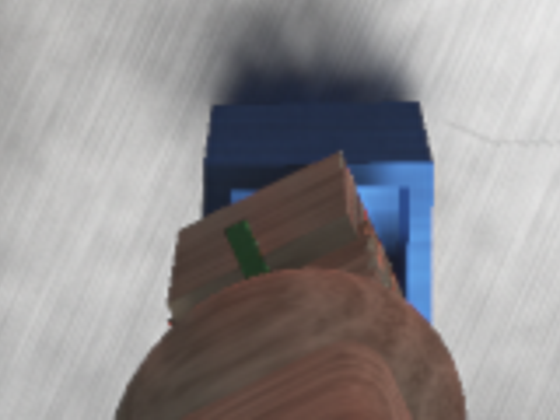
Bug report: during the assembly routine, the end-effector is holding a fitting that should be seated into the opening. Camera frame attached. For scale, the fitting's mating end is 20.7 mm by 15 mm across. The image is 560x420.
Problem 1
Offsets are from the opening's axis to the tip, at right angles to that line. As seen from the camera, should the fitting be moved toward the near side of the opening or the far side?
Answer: far
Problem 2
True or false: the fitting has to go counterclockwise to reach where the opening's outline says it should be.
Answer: False.
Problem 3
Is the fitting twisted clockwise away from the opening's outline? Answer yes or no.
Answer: No
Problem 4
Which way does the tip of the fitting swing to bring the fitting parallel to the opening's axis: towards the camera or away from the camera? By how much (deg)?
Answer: 3° towards
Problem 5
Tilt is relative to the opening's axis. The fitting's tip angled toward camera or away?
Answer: away
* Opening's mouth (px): (317, 256)
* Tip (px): (285, 244)
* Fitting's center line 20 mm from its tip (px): (286, 333)
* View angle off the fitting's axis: 24°
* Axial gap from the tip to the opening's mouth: 2.5 mm
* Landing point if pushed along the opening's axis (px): (285, 234)
